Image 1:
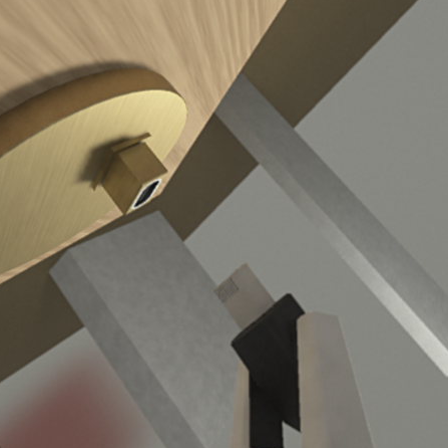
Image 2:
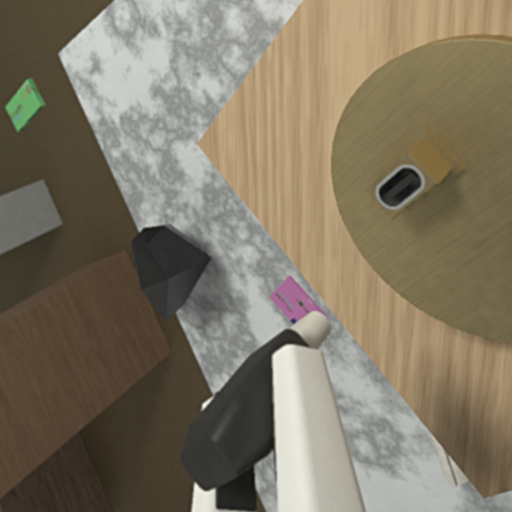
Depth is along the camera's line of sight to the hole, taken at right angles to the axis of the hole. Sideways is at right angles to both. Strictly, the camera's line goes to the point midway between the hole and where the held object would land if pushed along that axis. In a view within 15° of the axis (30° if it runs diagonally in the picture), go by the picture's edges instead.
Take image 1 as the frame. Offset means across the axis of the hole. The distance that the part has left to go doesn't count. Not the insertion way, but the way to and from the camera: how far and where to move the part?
23.1 mm farther from the camera
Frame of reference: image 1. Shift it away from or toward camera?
Away
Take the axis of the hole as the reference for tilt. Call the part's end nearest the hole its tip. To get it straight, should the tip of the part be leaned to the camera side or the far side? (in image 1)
Lean it 2° to the camera side.
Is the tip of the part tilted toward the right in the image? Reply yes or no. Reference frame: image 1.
yes
